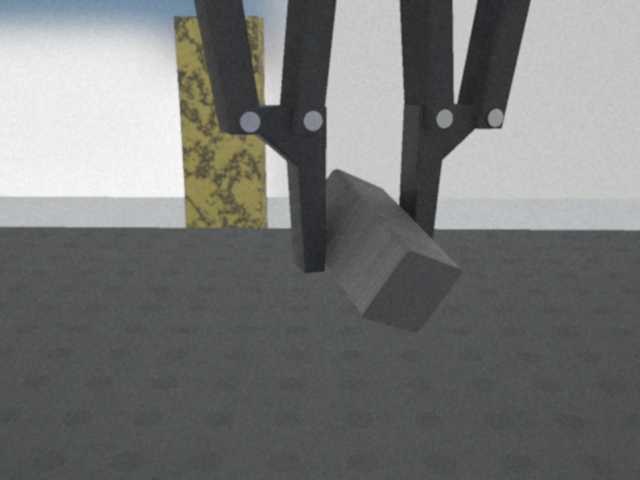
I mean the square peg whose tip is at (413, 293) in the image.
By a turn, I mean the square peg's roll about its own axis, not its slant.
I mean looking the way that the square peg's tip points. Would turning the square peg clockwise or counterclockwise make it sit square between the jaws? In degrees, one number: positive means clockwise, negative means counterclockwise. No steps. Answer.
26
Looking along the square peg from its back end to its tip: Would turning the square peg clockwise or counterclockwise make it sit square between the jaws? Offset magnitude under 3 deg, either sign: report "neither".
Clockwise
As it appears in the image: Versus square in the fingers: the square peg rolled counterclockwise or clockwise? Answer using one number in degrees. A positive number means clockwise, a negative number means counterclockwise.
26
